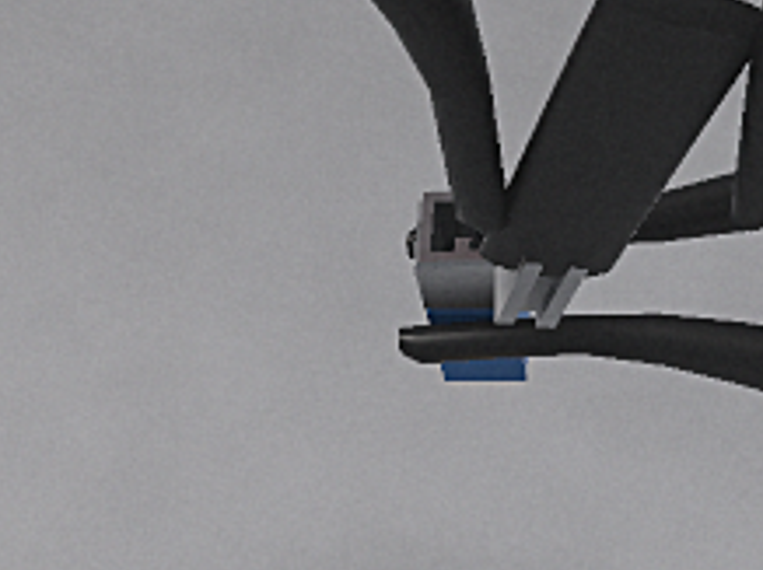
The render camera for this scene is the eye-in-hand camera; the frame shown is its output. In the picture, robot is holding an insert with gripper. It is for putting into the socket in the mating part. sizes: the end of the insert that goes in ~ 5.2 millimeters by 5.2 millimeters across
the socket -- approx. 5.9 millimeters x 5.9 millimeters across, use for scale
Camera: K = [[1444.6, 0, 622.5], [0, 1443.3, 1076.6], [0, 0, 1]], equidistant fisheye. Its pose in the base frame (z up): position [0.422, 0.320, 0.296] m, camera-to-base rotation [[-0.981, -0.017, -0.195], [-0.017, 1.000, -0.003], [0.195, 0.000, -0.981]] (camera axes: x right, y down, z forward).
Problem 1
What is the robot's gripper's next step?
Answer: Swing the insert's rear end 17° to the left and 4° further from the camera, pivoting on its tip. Turn it 3° clockwise, as seen from its rear end. Move the insert 4 mm to the left and 13 mm further from the camera. Then push it straight in.
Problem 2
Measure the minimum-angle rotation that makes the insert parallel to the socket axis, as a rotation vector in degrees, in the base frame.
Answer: [0, 18, 0]
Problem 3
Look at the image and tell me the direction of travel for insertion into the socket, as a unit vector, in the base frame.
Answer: [-0.20, -0.02, -0.98]
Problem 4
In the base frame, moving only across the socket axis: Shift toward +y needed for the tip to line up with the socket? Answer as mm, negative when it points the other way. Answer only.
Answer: -12
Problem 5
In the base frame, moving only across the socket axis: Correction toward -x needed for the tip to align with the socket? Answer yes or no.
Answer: No
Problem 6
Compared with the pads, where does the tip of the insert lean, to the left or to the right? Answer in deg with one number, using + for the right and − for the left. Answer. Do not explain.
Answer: -18
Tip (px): (523, 301)
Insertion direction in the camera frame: [0.00, -0.02, 1.00]
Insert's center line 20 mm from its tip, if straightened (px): (505, 174)
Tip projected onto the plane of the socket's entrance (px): (528, 334)
